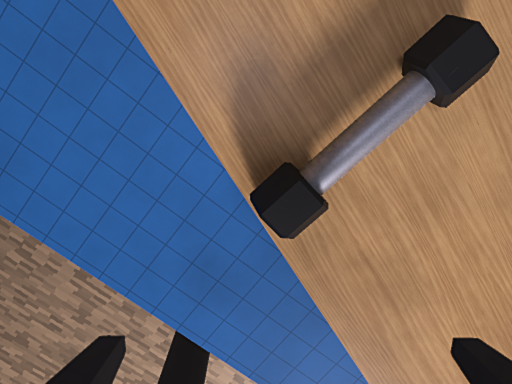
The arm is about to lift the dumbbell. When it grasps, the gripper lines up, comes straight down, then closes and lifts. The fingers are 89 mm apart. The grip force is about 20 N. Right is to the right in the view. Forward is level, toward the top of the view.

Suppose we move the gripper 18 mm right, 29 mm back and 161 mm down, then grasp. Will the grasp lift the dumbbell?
No.
